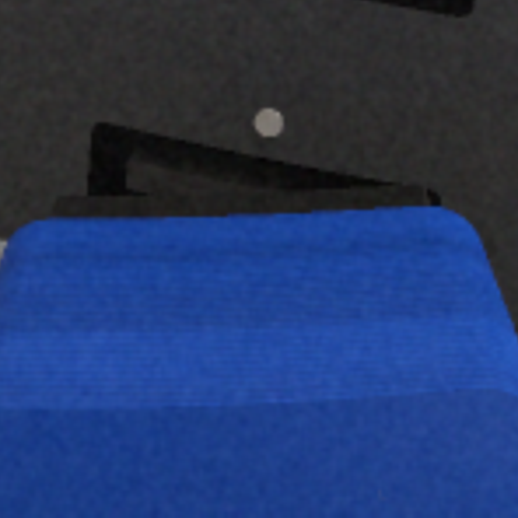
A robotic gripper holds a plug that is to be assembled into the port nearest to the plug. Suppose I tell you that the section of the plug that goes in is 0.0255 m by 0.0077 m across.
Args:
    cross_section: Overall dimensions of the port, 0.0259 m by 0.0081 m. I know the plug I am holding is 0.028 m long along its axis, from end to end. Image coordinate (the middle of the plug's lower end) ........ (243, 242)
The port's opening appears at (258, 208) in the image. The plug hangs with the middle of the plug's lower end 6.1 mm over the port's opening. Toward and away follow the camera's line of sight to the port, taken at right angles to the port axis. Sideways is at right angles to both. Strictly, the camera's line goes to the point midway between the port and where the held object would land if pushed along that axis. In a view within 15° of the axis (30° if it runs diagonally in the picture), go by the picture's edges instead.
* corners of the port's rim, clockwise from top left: (92, 119), (443, 191), (427, 290), (85, 218)
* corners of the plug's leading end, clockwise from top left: (52, 194), (425, 181), (431, 280), (67, 295)
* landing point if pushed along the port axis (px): (258, 208)
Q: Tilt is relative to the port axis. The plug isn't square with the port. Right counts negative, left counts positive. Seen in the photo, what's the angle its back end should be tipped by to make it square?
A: 10°
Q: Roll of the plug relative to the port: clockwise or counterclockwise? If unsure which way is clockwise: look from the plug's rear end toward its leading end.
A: counterclockwise
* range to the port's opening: 10.1 cm
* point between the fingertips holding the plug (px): (280, 294)
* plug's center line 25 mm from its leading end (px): (247, 451)
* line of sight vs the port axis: 26°
